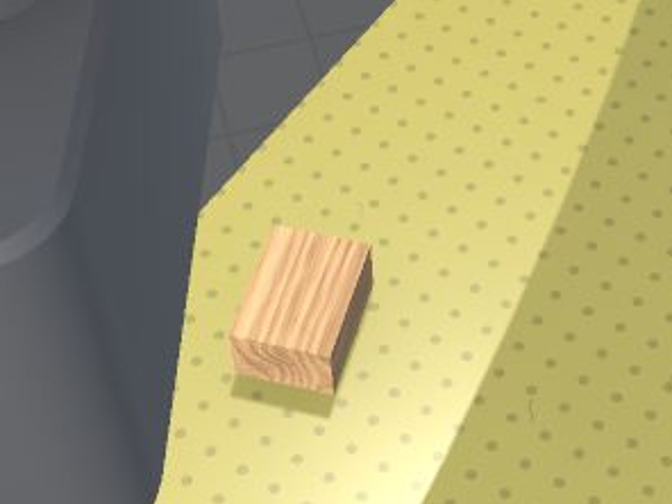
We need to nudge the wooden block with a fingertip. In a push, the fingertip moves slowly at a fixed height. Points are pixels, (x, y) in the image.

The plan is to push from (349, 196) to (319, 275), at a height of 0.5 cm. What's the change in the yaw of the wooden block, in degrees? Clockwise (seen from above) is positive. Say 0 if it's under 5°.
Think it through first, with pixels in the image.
In the image, it goes mostly down.
The center of mass is at (303, 308). Projected to the push's height, it's at (304, 316).
The push's line passes through the center of mass.
Pushing down, through the center of mass, slides it with almost no turn.
Answer: 0
